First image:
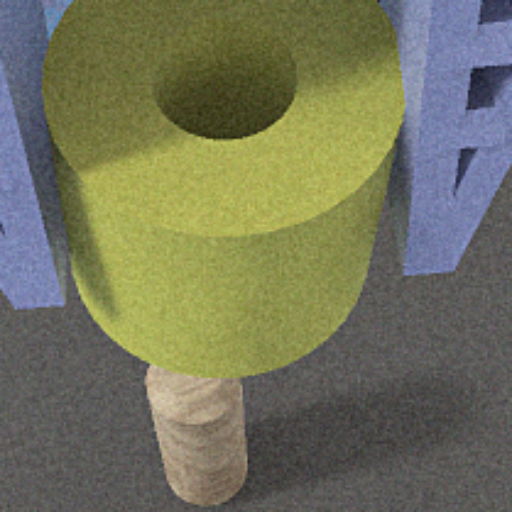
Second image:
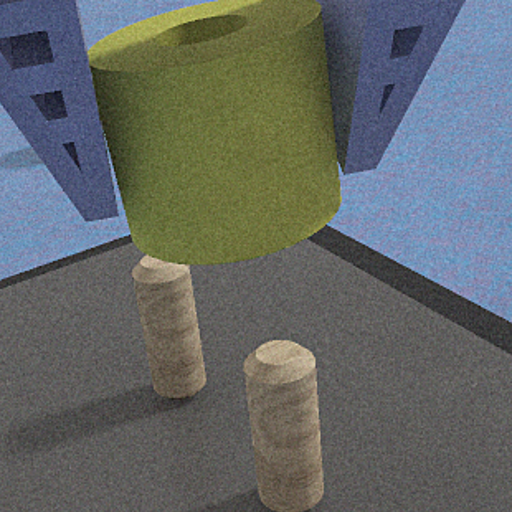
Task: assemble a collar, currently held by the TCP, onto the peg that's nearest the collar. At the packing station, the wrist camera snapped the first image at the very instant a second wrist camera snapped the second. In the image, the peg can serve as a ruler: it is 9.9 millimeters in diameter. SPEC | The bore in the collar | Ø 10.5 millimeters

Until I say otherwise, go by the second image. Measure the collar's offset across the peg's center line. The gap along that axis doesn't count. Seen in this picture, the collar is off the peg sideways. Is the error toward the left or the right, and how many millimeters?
Toward the left, 4 mm

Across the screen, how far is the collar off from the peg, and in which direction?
4 mm to the left

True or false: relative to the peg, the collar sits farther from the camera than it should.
False

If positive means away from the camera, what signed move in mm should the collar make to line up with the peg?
+2 mm

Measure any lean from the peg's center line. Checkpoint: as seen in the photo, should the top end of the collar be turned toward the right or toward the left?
right

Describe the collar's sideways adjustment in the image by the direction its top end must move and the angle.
Right, 4°

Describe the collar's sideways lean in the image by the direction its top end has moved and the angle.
Left, 4°
